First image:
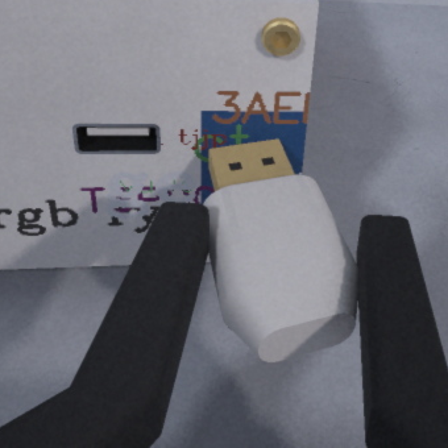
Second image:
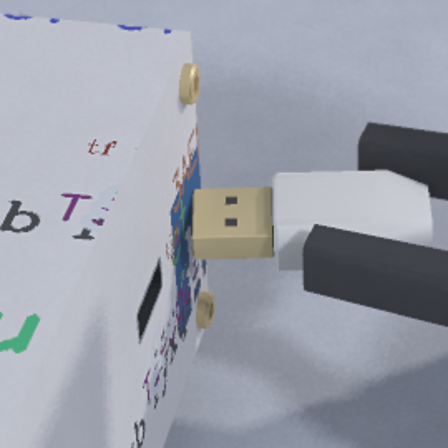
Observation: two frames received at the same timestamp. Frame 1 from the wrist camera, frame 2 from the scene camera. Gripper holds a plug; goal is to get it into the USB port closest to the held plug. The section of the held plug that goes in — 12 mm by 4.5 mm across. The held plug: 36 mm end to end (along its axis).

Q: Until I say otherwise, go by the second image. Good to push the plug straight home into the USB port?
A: Not yet. Swing the plug's rear end 7.7° down in the image and 8.9° toward the camera, pivoting on its tip. Shift the plug 12 mm down in the image and 17 mm toward the camera. Then guide it straight in.
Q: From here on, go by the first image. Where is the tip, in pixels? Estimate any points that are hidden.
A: (244, 153)
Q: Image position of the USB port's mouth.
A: (117, 138)
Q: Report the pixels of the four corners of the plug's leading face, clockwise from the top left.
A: (208, 148), (279, 137), (278, 158), (208, 169)
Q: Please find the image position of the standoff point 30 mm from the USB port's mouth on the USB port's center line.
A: (68, 292)
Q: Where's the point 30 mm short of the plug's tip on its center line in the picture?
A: (294, 297)
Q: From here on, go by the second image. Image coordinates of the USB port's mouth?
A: (149, 299)
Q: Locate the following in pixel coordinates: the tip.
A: (193, 224)
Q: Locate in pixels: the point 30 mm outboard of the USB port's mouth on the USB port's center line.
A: (360, 321)
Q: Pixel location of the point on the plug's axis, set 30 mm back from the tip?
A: (392, 218)
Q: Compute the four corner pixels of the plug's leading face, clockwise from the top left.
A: (193, 188), (195, 211), (193, 261), (191, 237)
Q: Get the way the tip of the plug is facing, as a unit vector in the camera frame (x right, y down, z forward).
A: [-0.99, 0.03, -0.12]
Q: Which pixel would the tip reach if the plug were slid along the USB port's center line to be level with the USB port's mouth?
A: (185, 223)
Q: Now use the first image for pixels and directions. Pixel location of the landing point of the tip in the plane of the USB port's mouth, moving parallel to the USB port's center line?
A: (244, 148)
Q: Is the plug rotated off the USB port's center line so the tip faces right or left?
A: Left
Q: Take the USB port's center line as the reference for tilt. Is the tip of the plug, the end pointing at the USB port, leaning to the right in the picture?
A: No
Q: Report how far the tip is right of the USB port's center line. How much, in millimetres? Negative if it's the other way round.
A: 21
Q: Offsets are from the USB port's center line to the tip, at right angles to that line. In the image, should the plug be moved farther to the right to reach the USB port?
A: No
